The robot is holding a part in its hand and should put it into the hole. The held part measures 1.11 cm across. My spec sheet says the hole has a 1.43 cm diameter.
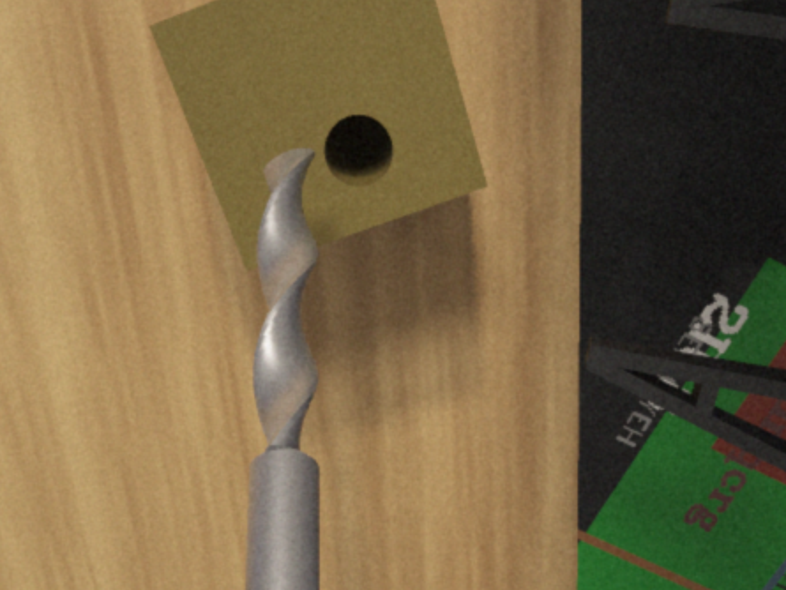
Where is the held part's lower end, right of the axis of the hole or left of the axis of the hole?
left

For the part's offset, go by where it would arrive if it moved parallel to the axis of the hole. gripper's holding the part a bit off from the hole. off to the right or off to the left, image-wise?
to the left

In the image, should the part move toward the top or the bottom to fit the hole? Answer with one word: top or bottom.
bottom

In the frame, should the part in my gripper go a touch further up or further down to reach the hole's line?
down

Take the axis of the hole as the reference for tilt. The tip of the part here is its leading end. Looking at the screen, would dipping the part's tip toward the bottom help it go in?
Yes

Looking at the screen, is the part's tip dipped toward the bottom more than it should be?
No
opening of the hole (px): [358, 151]
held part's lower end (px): [289, 162]
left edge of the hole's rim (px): [324, 151]
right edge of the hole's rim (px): [393, 151]
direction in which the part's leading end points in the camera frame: [-0.02, -0.87, 0.49]
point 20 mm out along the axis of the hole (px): [358, 167]

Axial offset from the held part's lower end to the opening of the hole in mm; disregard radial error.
Unclear when looking along the axis: roughly 13 to 38 mm. A look from the side would help.
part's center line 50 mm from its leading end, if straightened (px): [267, 217]
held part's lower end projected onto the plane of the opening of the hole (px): [295, 147]
